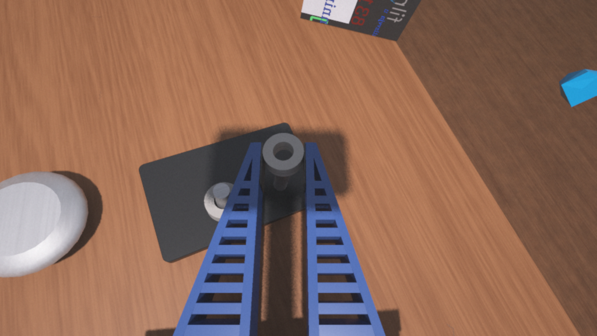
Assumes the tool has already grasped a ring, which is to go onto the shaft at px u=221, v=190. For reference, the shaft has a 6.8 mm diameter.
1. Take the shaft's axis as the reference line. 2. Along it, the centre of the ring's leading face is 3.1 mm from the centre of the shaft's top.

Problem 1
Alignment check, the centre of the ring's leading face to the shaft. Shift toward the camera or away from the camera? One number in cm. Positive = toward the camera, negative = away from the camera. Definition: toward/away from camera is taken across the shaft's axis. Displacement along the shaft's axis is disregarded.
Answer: 1.5
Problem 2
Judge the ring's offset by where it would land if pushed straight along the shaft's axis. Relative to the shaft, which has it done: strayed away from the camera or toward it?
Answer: away
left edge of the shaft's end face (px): (212, 190)
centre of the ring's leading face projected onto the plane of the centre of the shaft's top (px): (283, 161)
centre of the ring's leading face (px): (283, 158)
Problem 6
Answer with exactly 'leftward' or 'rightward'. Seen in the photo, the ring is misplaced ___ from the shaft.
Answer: rightward
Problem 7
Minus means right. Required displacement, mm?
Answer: 26 mm
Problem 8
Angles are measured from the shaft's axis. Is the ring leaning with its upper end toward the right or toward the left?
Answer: Its upper end is leaning toward the left.
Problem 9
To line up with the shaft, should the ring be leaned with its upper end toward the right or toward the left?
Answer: Its upper end should be leaned toward the right.
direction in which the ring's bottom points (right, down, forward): [0.00, 0.38, 0.92]
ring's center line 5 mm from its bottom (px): (283, 153)
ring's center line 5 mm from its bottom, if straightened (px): (285, 153)
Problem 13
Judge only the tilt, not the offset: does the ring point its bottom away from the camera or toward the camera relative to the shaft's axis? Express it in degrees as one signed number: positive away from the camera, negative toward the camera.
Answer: 0.7
